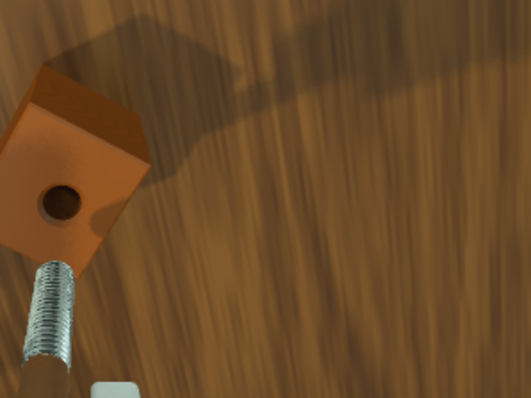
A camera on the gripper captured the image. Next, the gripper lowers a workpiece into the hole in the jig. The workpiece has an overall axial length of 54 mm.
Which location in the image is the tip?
[55, 276]
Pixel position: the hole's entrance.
[62, 205]
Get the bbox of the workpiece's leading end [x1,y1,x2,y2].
[36, 259, 74, 292]
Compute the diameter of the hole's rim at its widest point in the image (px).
39 px
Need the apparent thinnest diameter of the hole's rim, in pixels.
35 px
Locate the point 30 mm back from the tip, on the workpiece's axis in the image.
[44, 383]
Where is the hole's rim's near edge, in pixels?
[63, 187]
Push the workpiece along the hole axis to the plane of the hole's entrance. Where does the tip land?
[58, 242]
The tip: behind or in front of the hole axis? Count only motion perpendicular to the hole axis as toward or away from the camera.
behind
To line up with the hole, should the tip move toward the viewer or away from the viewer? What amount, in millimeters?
toward, 9.3 mm
